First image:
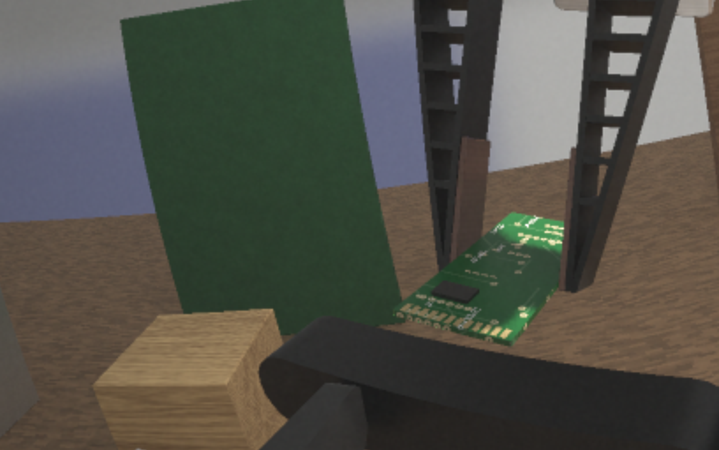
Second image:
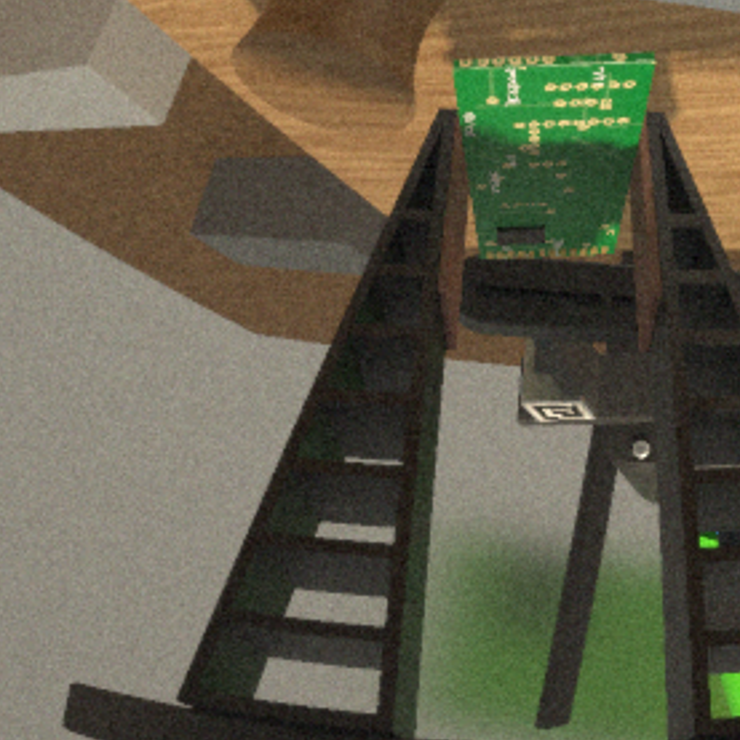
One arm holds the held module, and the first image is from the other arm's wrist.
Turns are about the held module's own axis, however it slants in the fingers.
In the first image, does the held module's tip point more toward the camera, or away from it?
Toward
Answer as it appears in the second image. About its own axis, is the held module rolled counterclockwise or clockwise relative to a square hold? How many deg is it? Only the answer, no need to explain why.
Counterclockwise, 4 degrees
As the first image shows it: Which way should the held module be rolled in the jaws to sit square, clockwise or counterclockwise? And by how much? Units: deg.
Counterclockwise, 4 degrees
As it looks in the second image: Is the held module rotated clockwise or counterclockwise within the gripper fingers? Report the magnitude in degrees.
Counterclockwise, 4 degrees
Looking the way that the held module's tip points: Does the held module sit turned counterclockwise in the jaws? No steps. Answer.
Yes
